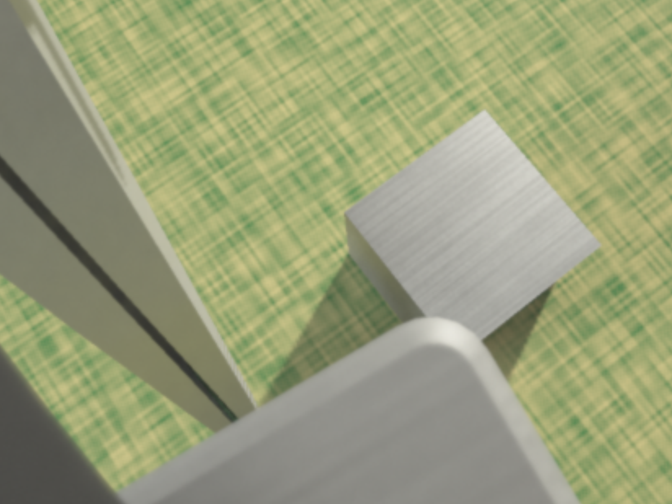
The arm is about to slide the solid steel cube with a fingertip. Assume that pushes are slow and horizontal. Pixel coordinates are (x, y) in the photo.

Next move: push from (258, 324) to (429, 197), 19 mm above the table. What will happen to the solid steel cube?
It slides, and turns clockwise by about 40° (seen from above).
